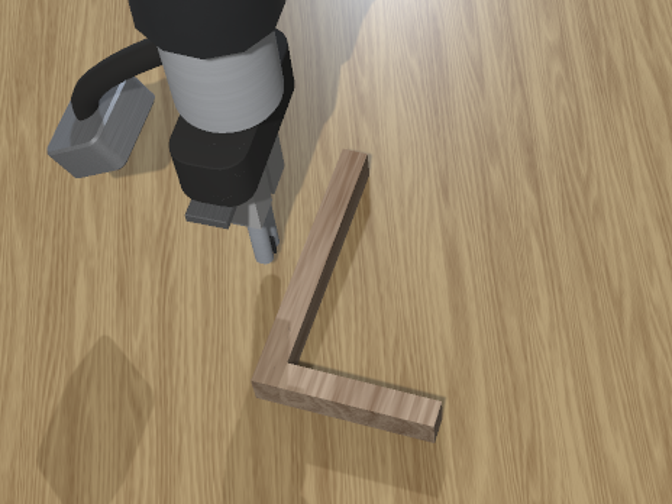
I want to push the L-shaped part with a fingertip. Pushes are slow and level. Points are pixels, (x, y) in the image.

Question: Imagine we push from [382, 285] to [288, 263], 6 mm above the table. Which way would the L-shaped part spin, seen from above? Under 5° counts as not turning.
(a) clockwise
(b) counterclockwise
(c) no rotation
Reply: b
